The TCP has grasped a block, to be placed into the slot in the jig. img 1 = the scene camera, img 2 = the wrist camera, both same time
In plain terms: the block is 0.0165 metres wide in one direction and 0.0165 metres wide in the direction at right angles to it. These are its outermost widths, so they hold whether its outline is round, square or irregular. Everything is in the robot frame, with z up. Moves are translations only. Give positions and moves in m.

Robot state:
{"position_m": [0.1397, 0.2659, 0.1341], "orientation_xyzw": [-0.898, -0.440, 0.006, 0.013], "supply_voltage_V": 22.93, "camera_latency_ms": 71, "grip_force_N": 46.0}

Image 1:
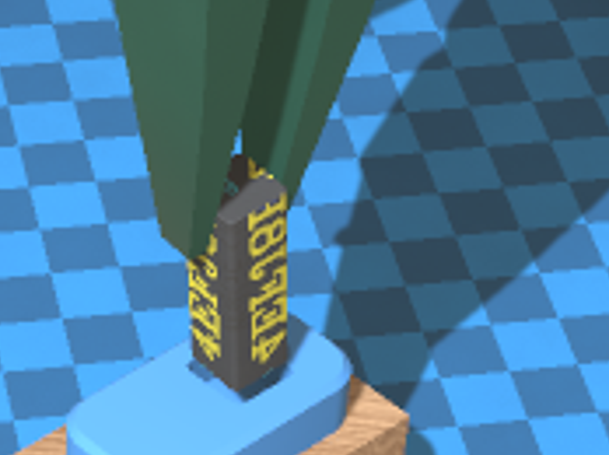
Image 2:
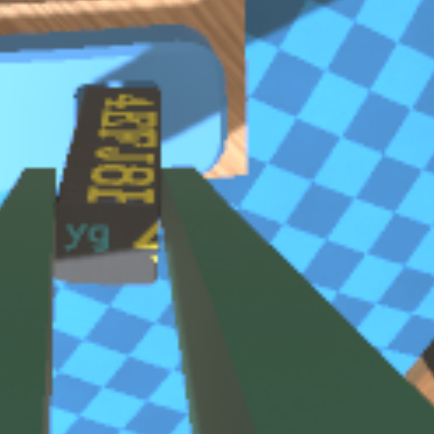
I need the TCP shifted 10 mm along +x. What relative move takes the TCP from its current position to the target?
[0.0100, 0.0000, 0.0000]

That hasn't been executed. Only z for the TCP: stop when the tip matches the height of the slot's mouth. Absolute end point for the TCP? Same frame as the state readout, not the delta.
[0.1397, 0.2659, 0.1315]
